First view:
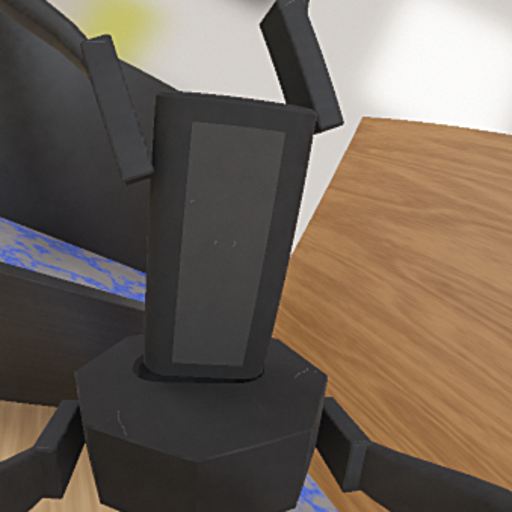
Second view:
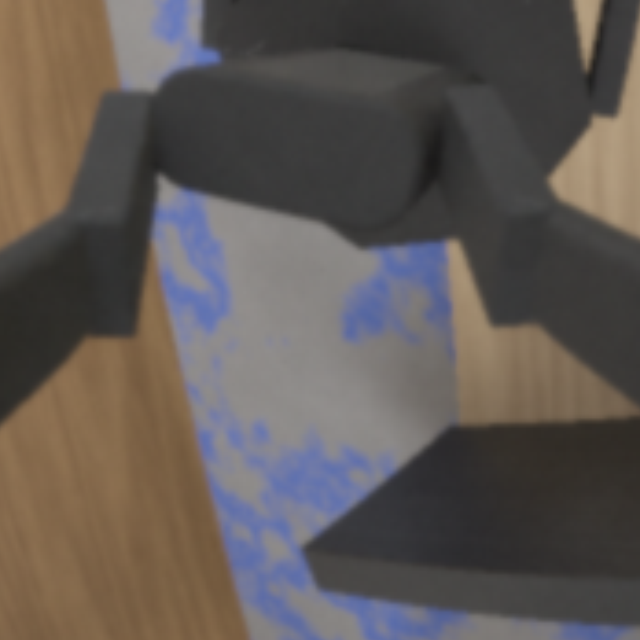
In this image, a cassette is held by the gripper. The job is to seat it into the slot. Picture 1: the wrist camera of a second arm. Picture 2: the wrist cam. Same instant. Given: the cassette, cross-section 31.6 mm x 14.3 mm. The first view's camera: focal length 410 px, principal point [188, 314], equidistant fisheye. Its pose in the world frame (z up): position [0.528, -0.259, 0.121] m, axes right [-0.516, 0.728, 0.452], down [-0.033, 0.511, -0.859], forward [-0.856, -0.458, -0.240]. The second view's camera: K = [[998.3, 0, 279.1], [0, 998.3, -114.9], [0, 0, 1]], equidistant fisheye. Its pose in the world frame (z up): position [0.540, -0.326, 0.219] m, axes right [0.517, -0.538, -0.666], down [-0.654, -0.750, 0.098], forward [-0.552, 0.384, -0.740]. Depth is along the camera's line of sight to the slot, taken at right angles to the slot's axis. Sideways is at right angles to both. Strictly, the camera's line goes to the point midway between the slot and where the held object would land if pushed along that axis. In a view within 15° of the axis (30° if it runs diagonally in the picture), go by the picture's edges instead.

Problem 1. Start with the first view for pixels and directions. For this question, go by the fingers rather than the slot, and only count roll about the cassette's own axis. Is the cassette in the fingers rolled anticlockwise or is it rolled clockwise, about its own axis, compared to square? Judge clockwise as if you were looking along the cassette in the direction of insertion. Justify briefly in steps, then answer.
Across its leading end, its midline runs from [146, 358] to [259, 363]
Square in the fingers, that would run from [147, 364] to [256, 357]
So it's rolled about 10° clockwise
So: clockwise
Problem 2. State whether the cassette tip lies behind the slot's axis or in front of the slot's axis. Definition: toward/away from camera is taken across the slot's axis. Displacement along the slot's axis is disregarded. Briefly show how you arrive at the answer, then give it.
The first view: leading end at [203, 361], slot at [198, 366]
The second view: leading end at [391, 98], slot at [398, 108]
Let g be the gap along the axis, d the offset away from the first view's camera, and s the offset to the right in the first view
s ≈ 1.4 mm
In the first view it looks 1.2 mm out along the axis: 0.89 g + 0.46 d = 1.2
In the second view it looks -1.1 mm out along the axis: 0.35 g + 0.92 d + 0.16 s = -1.1
Solving: g = 2.6 mm, d = -2.4 mm
So: in front
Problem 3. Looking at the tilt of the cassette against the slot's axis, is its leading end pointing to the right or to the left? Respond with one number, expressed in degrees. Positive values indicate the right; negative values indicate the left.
-6
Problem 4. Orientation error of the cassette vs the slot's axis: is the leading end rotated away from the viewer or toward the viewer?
away
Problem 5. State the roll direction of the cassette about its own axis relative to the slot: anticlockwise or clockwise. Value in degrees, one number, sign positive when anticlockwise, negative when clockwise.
4
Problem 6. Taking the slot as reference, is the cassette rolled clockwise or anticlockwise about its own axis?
anticlockwise
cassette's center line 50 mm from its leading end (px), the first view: [228, 170]
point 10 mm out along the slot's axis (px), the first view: [198, 332]
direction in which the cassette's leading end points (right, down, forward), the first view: [-0.09, 0.83, 0.54]
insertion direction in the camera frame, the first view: [0.00, 0.94, 0.35]
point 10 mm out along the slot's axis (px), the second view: [390, 127]
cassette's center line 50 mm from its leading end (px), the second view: [314, 132]
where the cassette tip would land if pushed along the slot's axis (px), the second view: [393, 93]
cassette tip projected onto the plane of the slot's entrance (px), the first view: [203, 370]
